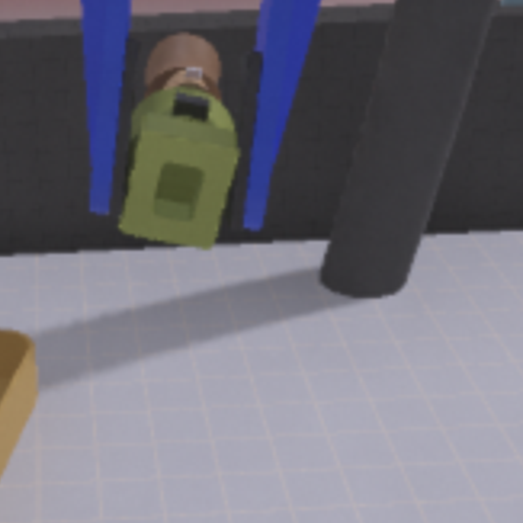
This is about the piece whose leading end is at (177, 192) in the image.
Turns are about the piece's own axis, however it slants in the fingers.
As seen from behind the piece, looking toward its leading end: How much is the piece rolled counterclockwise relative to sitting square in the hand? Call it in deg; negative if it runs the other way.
6.7
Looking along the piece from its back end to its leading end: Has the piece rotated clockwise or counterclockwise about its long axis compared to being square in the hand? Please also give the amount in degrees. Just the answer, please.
counterclockwise, 6.7°
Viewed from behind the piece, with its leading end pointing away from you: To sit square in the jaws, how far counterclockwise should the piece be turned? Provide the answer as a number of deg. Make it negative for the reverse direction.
-6.7
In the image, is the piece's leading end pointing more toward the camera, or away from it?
toward
